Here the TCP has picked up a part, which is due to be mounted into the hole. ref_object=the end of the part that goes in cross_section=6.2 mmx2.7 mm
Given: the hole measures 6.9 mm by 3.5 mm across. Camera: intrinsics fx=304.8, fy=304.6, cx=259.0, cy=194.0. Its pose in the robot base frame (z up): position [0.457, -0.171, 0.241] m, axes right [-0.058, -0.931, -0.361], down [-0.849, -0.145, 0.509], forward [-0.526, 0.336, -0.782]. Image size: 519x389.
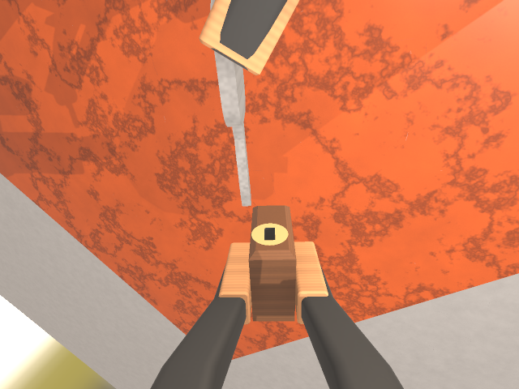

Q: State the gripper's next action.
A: Tilt the part's rear end 2 degrees right, pivoting on its tip. Shift the part 6.9 mm right. Then push it straight in.

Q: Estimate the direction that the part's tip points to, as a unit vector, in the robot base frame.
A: [-1.00, -0.02, 0.02]

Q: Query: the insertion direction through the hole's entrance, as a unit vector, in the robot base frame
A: [-1.00, 0.00, 0.06]

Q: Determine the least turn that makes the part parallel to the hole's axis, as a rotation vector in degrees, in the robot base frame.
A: [0, 2, -1]

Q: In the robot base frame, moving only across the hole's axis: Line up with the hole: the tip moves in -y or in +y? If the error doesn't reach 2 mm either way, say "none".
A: -y
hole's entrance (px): (269, 233)
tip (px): (246, 204)
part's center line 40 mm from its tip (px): (231, 68)
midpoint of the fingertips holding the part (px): (226, 48)
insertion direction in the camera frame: [0.04, 0.88, 0.48]
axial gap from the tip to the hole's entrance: 11.5 mm
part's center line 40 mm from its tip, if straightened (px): (237, 67)
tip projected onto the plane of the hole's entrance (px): (248, 234)
